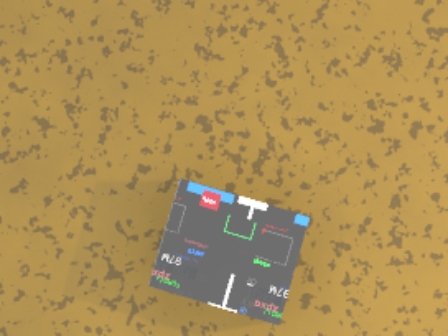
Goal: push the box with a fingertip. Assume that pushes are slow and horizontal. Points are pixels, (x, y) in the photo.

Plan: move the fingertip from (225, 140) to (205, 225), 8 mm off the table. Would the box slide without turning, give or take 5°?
No.

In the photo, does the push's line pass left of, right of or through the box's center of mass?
Left of it

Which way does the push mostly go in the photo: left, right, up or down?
down
